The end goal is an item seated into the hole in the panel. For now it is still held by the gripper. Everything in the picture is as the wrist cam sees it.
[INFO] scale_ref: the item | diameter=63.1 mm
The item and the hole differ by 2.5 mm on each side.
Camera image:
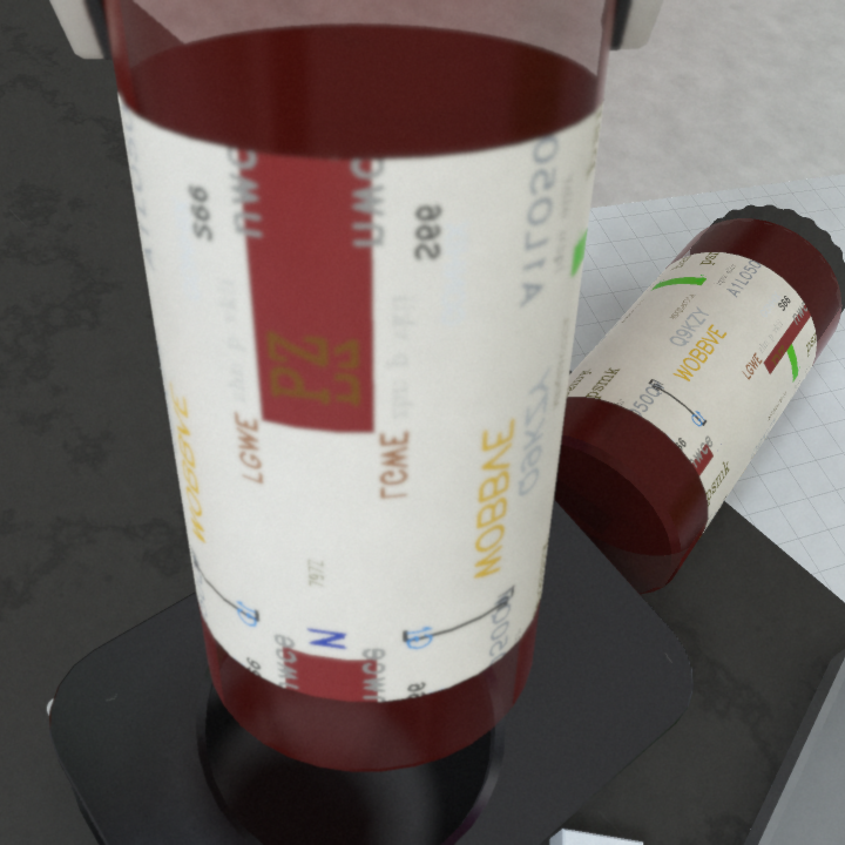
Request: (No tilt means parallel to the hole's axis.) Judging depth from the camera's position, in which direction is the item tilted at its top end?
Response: Away from the camera's position
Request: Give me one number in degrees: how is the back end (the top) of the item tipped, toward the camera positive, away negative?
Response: -16.7°
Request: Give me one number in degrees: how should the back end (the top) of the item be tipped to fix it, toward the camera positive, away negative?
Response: +16.7°
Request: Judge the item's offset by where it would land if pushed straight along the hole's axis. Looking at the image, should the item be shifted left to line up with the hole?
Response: No
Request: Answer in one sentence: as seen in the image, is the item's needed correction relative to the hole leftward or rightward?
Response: Its needed correction is rightward.
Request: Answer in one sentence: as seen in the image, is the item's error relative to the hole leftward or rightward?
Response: Its error is leftward.
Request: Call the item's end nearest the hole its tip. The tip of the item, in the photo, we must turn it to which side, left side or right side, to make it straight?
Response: left
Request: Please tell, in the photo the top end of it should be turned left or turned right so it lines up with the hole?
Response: right
